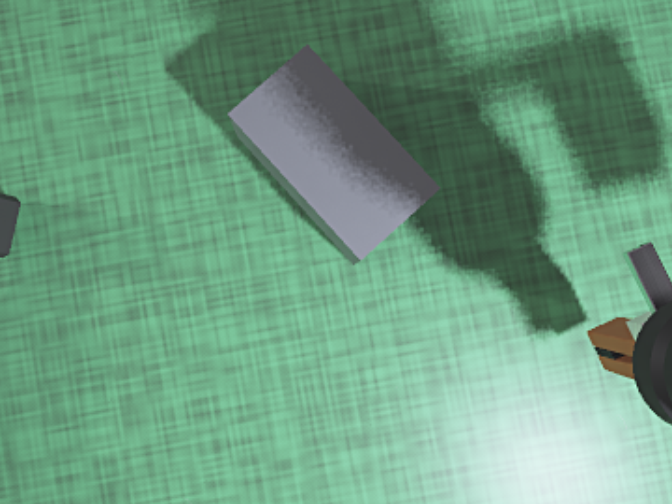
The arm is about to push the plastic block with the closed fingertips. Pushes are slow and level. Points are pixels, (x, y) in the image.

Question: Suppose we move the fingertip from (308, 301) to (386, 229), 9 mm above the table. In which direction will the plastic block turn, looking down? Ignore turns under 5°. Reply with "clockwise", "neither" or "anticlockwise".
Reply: anticlockwise
